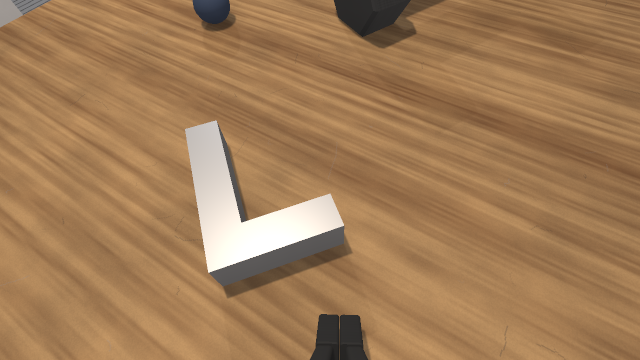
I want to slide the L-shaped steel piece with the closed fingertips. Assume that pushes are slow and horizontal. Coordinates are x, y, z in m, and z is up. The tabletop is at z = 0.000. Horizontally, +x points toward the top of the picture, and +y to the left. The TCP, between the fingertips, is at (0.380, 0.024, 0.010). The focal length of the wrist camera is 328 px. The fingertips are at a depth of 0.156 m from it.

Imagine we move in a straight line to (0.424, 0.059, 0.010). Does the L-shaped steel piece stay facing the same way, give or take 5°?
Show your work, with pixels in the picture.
The push goes from (339, 327) to (273, 243).
In the picture, it goes mostly up.
The center of mass is at (243, 207).
The push's line passes through the center of mass.
Pushing up, through the center of mass, slides it with almost no turn.
Answer: Yes
